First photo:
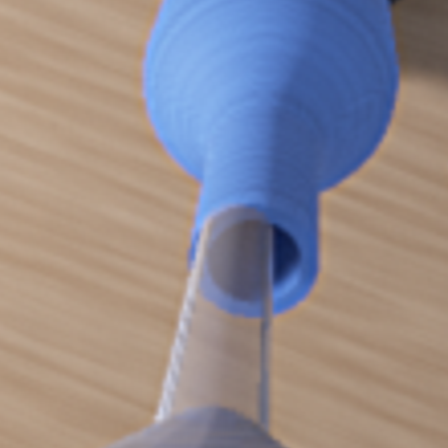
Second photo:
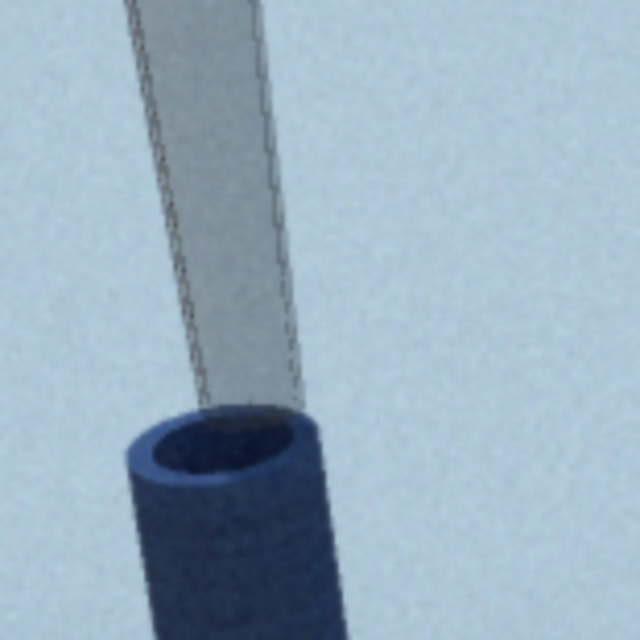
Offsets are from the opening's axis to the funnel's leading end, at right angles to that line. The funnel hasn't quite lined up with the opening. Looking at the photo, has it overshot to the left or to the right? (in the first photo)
It has overshot to the left.
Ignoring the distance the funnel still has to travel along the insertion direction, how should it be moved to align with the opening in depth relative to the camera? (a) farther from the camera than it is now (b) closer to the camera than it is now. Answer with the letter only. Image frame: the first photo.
a
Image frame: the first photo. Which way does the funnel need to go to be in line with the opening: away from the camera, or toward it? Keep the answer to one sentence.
It needs to go away from the camera.
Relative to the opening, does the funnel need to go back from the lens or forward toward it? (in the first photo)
Back from the lens, 5.1 mm.
